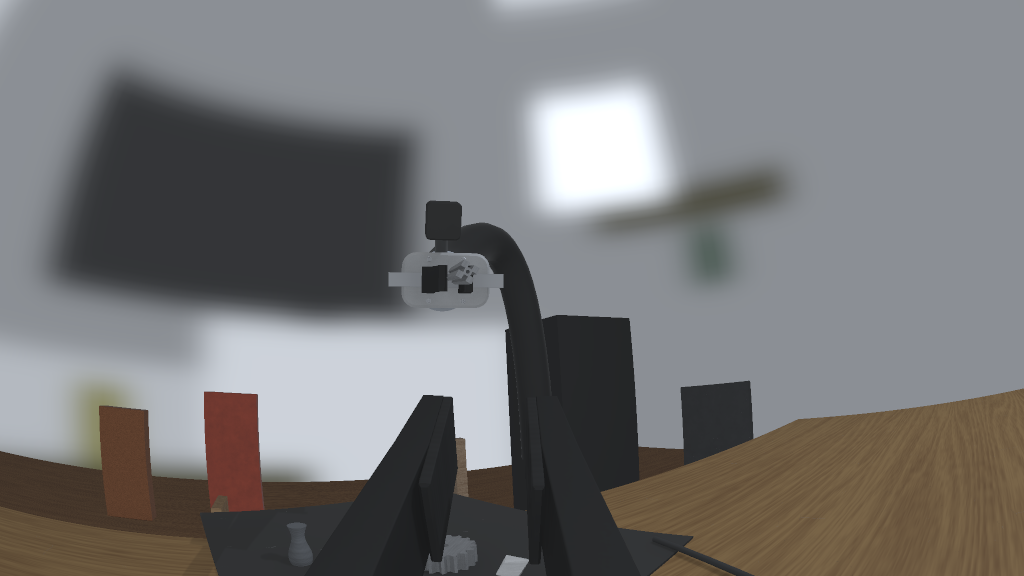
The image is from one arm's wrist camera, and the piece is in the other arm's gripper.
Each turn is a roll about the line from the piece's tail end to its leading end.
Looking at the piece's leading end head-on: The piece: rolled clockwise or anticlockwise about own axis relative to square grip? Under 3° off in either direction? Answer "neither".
clockwise
